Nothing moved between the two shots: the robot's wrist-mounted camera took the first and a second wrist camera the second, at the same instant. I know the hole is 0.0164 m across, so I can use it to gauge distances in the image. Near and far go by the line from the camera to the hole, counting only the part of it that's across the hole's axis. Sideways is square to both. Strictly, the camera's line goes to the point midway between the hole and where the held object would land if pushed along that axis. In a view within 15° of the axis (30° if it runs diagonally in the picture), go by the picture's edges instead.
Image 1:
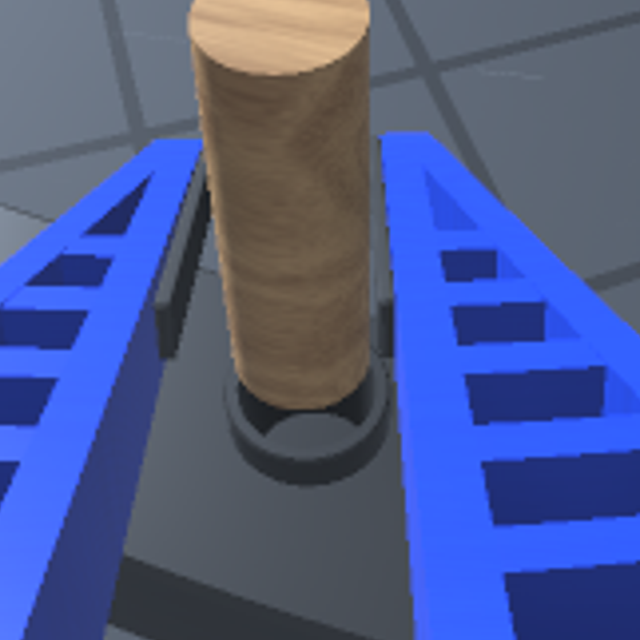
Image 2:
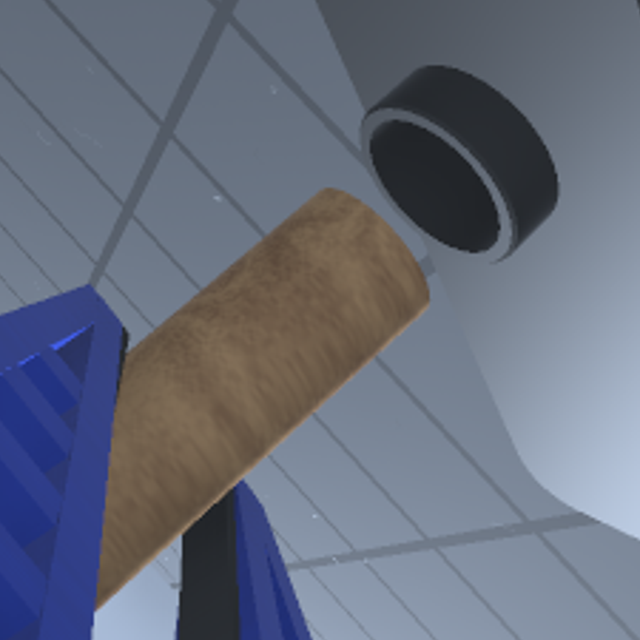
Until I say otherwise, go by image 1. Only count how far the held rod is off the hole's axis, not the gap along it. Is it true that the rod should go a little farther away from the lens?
Yes

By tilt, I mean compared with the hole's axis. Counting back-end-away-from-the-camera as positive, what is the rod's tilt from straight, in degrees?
4 degrees

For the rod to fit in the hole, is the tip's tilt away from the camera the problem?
No

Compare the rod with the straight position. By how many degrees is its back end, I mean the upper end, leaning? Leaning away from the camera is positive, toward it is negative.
+4°
